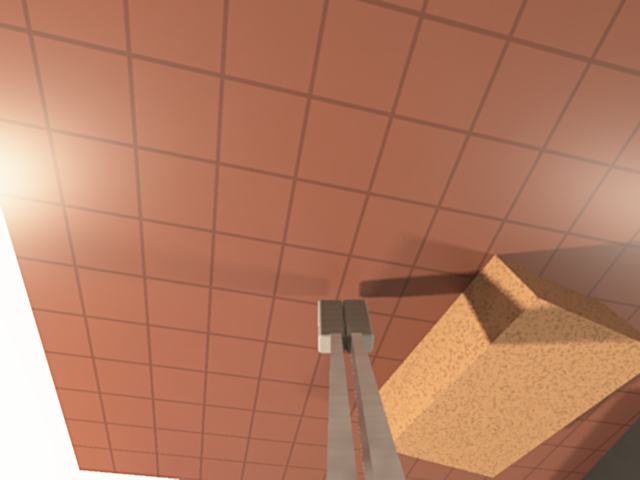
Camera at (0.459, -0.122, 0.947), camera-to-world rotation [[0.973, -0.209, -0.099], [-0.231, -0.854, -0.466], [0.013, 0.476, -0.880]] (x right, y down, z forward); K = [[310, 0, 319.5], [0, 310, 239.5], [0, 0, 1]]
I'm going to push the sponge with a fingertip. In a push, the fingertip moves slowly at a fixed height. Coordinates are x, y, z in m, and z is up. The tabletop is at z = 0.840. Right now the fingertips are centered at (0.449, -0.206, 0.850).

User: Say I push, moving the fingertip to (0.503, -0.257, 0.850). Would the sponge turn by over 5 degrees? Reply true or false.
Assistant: false
